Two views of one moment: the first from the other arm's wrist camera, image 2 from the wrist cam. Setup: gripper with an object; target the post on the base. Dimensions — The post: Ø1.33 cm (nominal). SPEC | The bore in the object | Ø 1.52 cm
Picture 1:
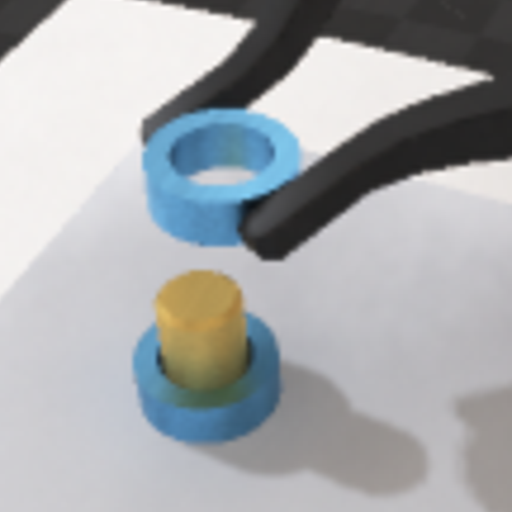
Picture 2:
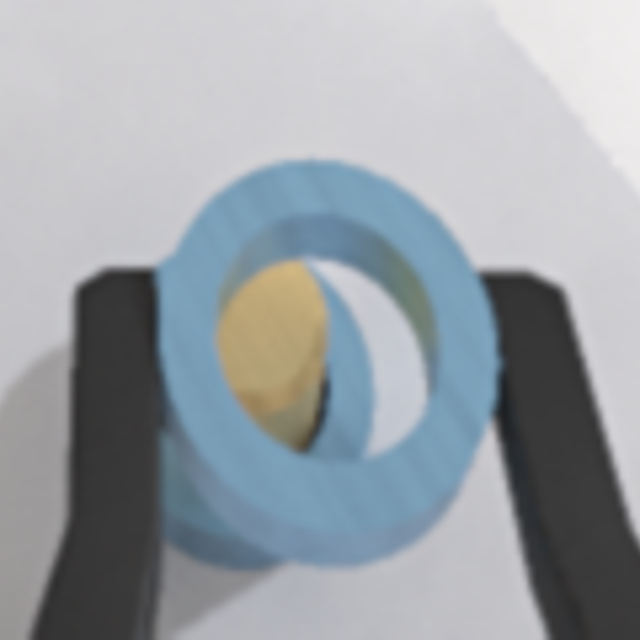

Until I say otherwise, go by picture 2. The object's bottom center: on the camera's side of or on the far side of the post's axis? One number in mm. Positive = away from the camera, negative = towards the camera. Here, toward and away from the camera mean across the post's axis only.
-7.2

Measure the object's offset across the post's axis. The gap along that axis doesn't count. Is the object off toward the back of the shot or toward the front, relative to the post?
Toward the front

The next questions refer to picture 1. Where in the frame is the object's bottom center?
[224, 198]

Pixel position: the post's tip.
[198, 295]

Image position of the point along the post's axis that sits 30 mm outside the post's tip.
[178, 132]

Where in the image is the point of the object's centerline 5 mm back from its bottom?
[222, 171]

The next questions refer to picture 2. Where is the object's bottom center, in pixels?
[318, 373]

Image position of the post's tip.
[246, 314]

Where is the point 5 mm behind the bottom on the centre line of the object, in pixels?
[323, 348]

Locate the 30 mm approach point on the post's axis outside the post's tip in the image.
[265, 130]

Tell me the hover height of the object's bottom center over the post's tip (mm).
11.7

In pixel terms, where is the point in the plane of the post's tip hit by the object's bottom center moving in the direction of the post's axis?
[307, 434]

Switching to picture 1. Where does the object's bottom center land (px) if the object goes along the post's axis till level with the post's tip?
[230, 257]

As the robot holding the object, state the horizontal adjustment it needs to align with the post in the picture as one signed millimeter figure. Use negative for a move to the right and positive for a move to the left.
+5.4 mm

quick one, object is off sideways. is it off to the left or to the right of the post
to the right
